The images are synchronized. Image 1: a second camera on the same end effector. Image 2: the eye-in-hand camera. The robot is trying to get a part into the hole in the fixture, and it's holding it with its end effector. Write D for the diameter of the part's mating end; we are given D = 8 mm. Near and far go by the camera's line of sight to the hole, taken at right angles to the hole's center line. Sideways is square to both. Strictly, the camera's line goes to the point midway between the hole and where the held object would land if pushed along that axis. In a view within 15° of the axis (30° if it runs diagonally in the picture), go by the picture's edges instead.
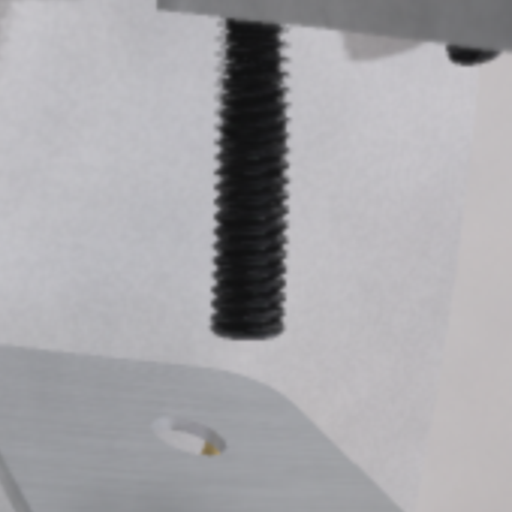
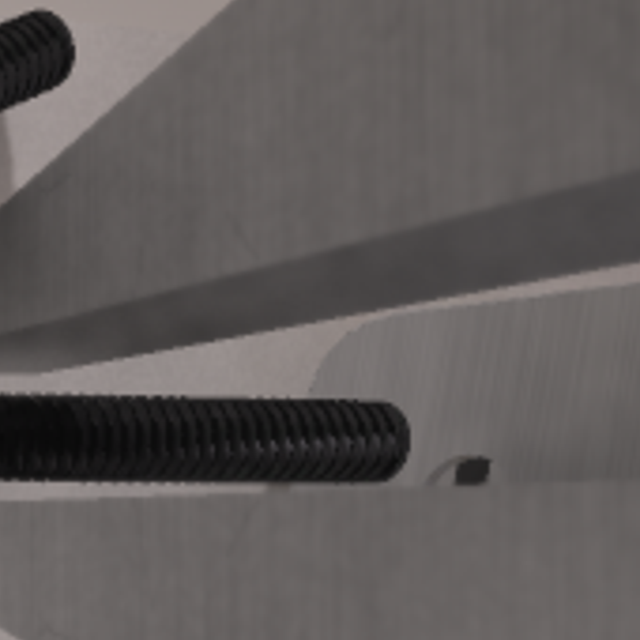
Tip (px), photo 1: [246, 331]
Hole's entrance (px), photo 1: [189, 435]
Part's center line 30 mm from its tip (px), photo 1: [252, 35]
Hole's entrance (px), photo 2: [462, 496]
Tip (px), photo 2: [378, 442]
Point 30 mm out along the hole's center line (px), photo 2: [240, 420]
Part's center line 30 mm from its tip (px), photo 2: [86, 438]
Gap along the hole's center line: 12.3 mm
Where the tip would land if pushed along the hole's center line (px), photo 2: [465, 472]
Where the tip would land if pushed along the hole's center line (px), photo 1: [208, 436]

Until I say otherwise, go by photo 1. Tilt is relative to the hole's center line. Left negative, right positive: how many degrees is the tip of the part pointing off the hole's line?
17°

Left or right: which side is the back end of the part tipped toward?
Left

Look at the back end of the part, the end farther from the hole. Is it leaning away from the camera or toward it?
Away

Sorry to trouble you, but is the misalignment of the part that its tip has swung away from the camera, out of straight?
No

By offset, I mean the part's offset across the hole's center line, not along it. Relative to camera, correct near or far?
Near

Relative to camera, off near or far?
Far
